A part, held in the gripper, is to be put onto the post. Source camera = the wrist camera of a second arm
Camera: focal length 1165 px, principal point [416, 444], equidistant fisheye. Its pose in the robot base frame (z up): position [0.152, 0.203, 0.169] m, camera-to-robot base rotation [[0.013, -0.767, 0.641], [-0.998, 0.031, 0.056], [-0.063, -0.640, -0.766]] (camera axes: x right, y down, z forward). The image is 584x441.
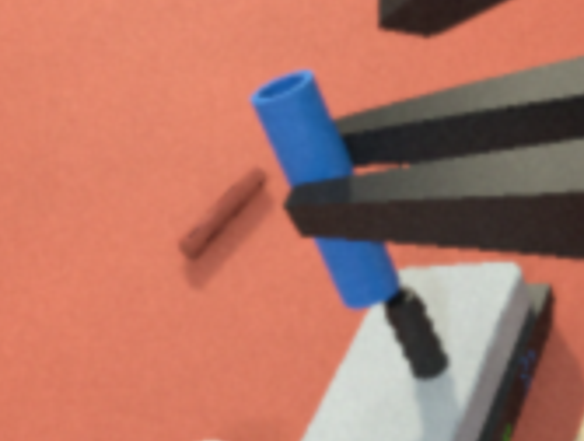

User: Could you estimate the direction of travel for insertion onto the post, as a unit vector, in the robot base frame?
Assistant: [-0.09, -0.28, -0.95]
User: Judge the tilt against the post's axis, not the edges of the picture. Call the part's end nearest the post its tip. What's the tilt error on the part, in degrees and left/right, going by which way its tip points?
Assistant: 2° left
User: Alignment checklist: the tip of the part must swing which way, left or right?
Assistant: right
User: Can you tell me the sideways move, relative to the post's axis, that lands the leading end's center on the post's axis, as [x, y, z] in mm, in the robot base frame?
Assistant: [-1.9, -5.3, 1.7]
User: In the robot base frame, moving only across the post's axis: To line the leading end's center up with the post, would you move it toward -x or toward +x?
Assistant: -x
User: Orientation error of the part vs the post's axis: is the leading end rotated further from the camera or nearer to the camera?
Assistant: Nearer
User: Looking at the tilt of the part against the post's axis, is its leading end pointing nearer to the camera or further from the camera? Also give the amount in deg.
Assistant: 6° nearer
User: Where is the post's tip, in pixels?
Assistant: [398, 296]
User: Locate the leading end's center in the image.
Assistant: [371, 291]
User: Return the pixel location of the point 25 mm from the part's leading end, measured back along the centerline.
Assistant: [328, 193]
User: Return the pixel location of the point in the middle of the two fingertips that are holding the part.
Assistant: [310, 176]
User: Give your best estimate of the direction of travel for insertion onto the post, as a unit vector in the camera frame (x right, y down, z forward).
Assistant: [0.34, 0.67, 0.66]
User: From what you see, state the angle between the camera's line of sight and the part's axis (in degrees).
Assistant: 62
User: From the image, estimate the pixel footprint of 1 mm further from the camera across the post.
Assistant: 2.6
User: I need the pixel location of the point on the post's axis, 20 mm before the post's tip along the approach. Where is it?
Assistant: [363, 223]
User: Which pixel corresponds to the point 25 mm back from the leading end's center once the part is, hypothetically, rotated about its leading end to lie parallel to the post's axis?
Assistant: [327, 199]
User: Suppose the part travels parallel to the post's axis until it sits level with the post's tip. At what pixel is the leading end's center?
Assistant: [374, 297]
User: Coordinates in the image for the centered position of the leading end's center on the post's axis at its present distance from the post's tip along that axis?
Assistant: [395, 290]
